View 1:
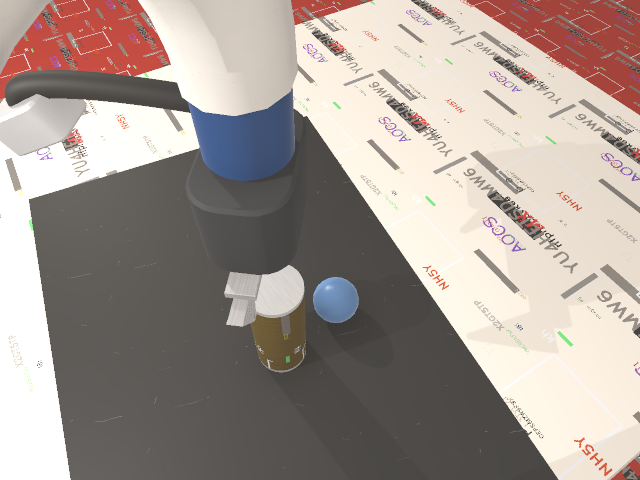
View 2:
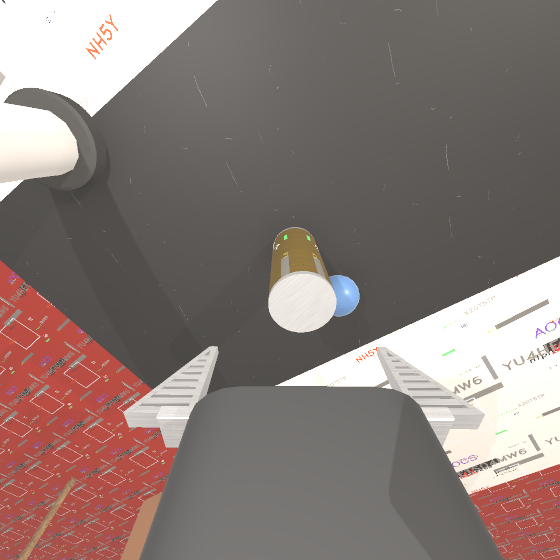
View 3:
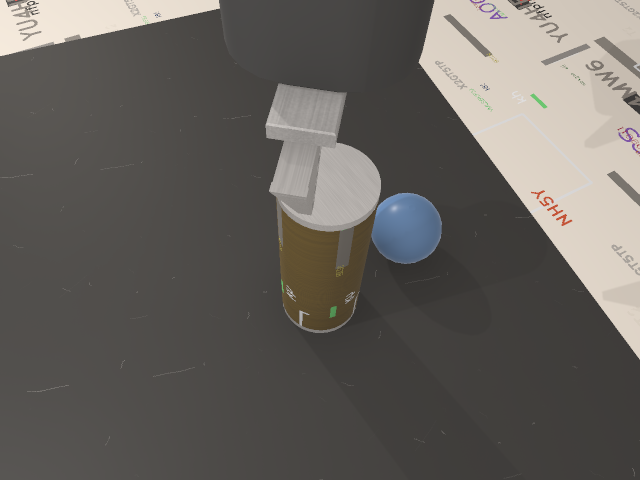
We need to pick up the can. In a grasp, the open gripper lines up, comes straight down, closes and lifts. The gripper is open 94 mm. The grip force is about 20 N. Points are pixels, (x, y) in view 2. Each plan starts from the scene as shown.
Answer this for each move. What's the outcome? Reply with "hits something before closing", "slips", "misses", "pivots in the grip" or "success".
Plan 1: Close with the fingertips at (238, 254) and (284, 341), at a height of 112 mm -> misses
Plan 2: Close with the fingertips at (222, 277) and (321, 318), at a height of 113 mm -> slips
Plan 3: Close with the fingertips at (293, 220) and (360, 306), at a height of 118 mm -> misses
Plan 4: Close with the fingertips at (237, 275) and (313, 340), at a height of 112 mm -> slips
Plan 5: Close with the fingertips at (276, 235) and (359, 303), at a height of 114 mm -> slips
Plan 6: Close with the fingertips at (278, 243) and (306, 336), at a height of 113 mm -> success
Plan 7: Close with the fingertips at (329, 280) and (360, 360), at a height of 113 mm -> hits something before closing
